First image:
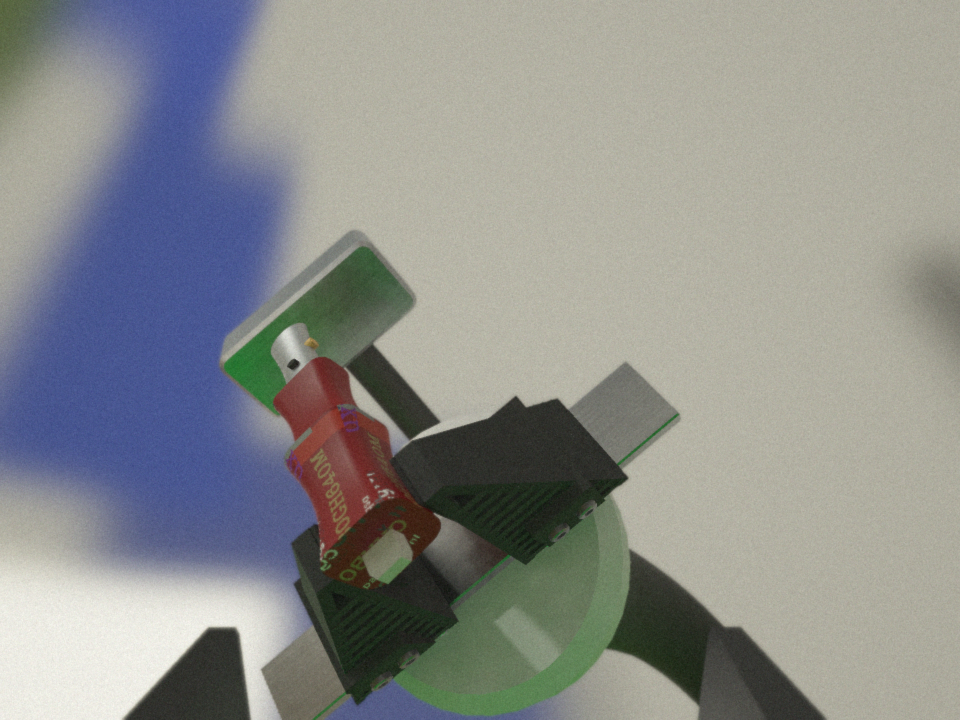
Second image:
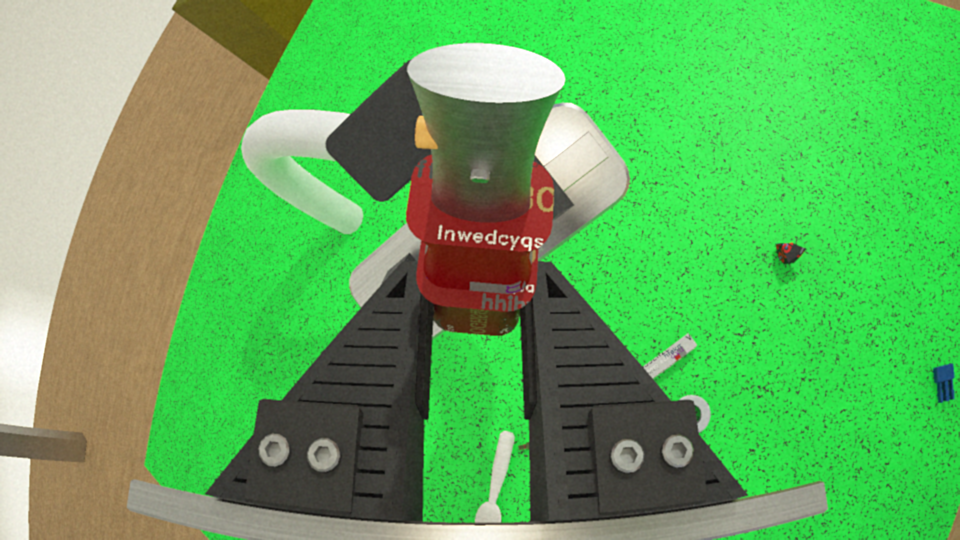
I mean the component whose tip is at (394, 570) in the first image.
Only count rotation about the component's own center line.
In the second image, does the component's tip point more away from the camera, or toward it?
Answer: away
